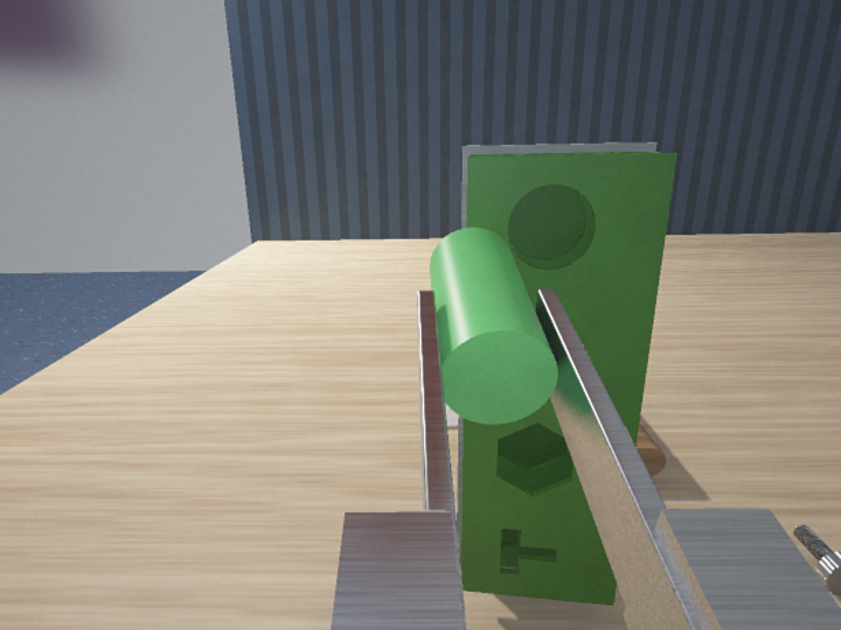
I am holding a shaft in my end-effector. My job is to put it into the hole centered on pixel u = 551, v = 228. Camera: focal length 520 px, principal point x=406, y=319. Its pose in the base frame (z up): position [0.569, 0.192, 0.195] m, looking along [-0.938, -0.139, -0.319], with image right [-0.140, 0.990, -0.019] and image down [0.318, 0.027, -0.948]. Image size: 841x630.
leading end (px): x=470, y=266
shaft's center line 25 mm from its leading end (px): x=480, y=305
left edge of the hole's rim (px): x=507, y=227
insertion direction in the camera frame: [0.14, -0.32, 0.94]
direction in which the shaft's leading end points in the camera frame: [0.00, -0.52, 0.85]
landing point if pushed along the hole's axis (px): x=471, y=259

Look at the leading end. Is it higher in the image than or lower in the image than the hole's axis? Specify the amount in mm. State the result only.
11 mm lower

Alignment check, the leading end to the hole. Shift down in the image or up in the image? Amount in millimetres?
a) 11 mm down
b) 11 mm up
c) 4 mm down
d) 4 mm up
b

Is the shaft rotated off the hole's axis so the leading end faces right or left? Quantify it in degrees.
8° left

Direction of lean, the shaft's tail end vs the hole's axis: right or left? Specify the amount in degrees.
8° right

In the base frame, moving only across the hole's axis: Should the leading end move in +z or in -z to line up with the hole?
+z

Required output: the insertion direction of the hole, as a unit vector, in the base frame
[-1.00, 0.00, 0.00]

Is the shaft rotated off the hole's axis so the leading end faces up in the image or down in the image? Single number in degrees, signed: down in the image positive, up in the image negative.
-13

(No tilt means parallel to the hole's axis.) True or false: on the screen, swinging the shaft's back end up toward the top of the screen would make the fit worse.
False

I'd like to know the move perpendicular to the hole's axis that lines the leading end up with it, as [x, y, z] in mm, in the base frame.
[0.0, 25.3, 10.7]
